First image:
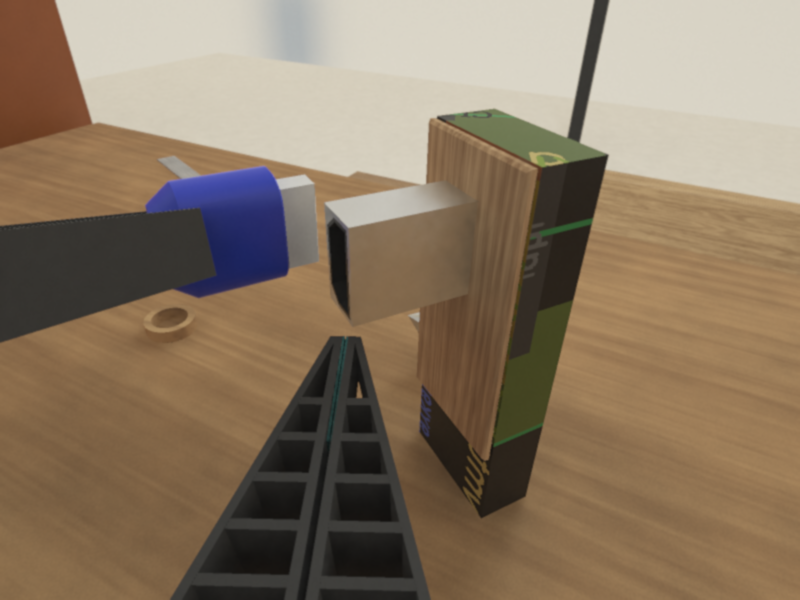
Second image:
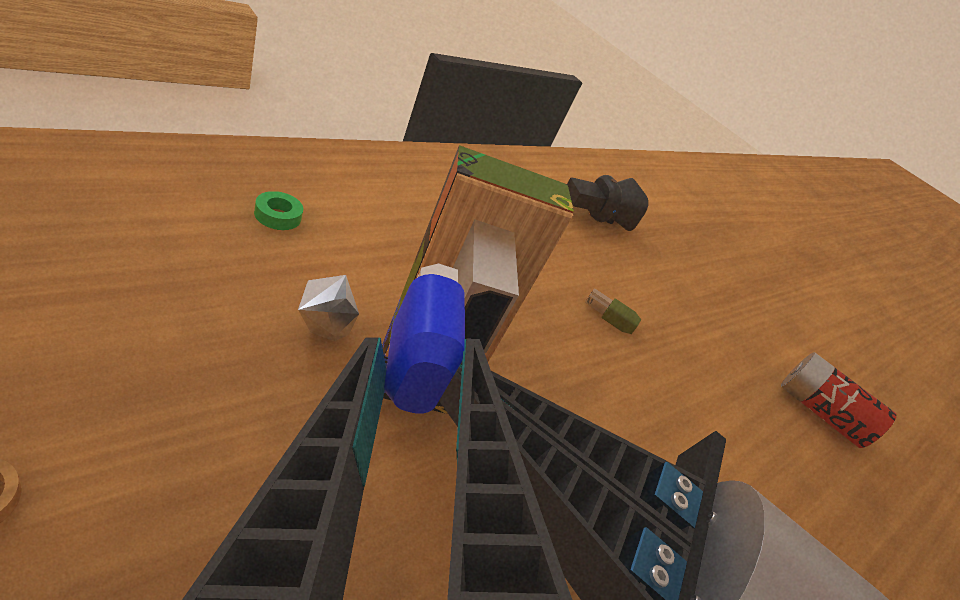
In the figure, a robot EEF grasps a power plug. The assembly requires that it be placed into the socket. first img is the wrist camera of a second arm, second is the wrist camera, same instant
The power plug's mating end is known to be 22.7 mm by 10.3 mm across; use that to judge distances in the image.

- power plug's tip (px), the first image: (309, 216)
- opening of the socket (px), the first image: (338, 265)
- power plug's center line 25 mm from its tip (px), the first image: (215, 235)
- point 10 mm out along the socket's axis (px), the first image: (299, 275)
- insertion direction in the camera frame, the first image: [0.89, -0.24, 0.39]
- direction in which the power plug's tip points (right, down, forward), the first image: [0.87, -0.26, 0.42]
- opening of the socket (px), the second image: (479, 319)
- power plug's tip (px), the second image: (428, 291)
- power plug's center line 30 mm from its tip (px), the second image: (423, 364)
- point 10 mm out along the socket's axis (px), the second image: (479, 341)
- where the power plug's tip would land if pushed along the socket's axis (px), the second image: (428, 290)
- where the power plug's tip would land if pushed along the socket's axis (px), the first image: (311, 215)

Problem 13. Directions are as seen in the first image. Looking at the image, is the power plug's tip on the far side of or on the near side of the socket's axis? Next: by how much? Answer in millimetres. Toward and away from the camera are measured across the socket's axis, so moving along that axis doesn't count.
far side, 13.9 mm

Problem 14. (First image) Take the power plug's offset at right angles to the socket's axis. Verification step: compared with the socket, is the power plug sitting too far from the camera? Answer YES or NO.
YES

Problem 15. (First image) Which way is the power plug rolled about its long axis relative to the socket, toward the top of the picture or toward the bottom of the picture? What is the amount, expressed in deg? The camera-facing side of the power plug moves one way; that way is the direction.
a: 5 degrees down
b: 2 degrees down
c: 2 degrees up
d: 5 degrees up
b

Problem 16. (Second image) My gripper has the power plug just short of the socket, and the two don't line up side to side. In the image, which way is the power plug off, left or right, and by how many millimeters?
Left, 16.5 mm
